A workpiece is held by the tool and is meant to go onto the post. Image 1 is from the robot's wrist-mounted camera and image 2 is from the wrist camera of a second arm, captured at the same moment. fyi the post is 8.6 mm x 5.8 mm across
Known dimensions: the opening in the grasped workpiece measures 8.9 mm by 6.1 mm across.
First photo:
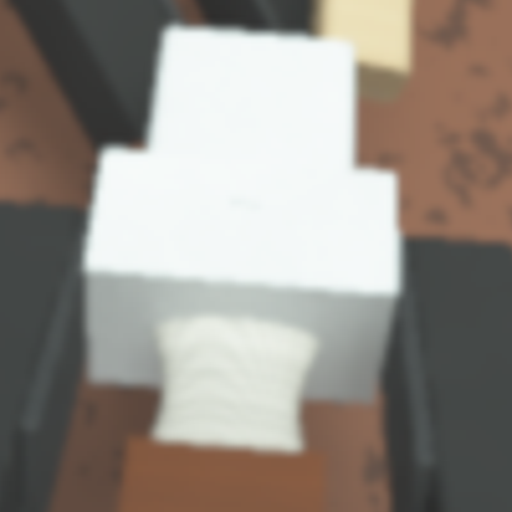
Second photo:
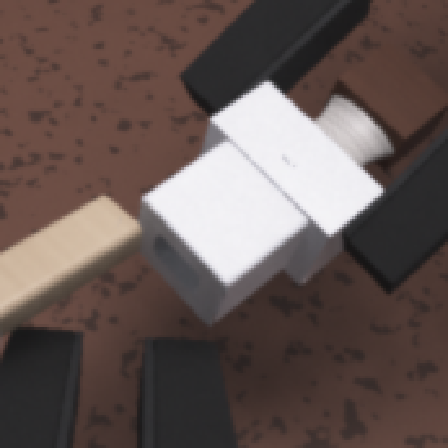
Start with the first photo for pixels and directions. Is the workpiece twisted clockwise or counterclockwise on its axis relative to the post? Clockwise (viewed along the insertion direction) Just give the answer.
Counterclockwise
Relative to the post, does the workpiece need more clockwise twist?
Yes.
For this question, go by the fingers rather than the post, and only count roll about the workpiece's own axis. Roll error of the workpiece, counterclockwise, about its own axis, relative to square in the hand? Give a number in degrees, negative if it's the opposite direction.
0
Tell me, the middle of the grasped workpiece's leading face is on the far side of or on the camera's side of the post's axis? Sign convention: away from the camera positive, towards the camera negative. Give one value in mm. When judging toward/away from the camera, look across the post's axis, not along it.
-0.6
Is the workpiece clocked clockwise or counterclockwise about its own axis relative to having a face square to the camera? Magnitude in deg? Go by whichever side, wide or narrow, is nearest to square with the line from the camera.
0 degrees
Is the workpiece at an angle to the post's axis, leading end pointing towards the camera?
No
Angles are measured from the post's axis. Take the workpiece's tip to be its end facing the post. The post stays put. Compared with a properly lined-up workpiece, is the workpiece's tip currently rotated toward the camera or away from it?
The tip is rotated 10° away from the camera.
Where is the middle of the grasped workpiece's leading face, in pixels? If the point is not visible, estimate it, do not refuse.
[255, 87]
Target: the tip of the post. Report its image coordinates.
[359, 79]
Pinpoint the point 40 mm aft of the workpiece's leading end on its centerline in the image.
[224, 480]
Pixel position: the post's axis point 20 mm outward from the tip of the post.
[352, 273]
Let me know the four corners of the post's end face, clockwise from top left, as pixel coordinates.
[323, 53], [413, 71], [394, 104], [306, 86]
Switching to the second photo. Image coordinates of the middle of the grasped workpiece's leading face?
[176, 264]
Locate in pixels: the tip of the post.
[120, 223]
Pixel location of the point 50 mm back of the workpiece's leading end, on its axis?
[400, 96]
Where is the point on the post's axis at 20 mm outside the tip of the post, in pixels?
[218, 165]
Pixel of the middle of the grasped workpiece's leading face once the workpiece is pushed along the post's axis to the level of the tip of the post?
[165, 271]
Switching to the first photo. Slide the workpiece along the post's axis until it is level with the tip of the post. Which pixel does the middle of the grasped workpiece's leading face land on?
[257, 69]
